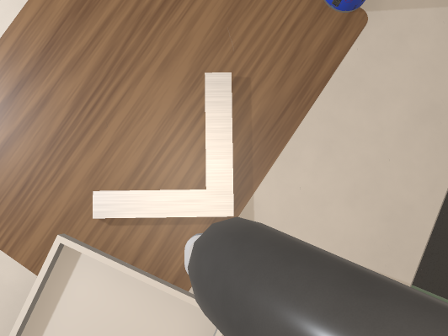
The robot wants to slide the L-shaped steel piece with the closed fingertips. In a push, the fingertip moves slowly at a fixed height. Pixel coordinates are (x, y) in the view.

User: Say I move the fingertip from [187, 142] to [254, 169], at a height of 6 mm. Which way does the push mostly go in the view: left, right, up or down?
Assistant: right

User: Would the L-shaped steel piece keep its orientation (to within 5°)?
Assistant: No
